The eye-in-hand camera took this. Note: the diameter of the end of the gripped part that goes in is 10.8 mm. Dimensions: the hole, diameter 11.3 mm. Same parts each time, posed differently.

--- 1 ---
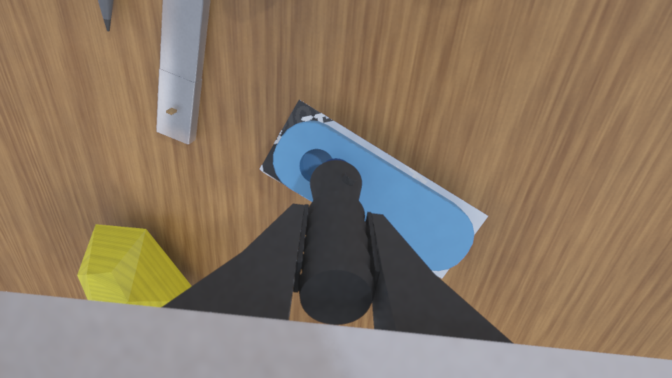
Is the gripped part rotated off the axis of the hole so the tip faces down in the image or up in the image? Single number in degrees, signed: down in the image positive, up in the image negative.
-14.9
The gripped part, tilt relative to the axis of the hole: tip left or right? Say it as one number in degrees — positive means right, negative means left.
-3.4
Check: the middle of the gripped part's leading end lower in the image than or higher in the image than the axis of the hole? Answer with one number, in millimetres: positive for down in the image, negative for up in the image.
1.9
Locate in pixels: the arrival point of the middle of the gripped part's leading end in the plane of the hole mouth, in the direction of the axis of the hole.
(336, 172)
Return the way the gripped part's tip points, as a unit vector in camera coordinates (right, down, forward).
[0.00, -0.46, 0.89]

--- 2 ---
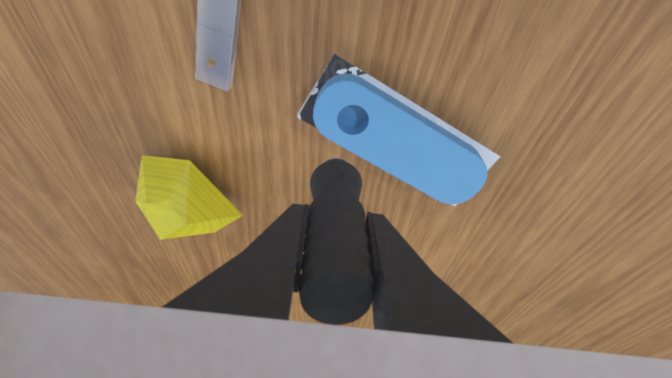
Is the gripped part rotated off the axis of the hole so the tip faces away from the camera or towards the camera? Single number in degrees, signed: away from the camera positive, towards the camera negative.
3.6
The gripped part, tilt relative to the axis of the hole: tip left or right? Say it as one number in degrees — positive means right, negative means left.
-2.4
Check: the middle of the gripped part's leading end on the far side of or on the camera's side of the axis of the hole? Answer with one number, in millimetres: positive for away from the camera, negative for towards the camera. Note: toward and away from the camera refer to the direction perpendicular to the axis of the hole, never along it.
9.0
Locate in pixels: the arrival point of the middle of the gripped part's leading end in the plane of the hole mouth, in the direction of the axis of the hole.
(338, 142)
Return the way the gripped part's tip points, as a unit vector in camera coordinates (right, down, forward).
[0.00, -0.46, 0.89]

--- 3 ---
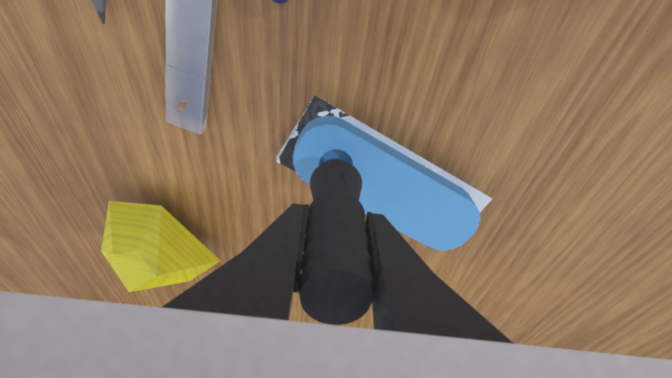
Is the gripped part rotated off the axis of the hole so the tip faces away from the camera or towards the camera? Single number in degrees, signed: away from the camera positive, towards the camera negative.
0.0
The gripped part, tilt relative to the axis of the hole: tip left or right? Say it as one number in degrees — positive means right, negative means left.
0.0
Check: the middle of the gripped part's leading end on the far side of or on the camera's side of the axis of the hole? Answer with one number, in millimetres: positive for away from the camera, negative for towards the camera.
0.0
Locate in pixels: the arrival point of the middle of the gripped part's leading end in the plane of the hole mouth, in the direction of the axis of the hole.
(336, 165)
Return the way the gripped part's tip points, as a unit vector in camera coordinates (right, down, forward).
[0.00, -0.46, 0.89]

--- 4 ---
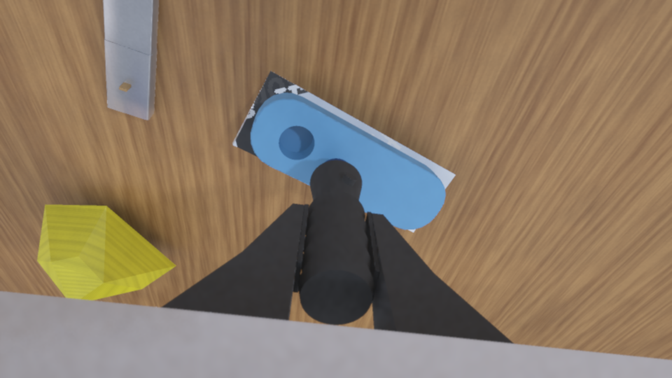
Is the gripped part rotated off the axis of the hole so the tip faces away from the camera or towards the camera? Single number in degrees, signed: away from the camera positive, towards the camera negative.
-1.4
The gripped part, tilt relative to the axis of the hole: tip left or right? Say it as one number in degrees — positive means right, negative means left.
7.1
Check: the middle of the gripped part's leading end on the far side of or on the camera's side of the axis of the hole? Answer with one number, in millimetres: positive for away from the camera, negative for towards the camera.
10.7
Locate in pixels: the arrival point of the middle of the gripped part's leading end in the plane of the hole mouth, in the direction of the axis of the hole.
(334, 167)
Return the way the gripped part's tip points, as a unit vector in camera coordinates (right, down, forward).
[0.00, -0.46, 0.89]
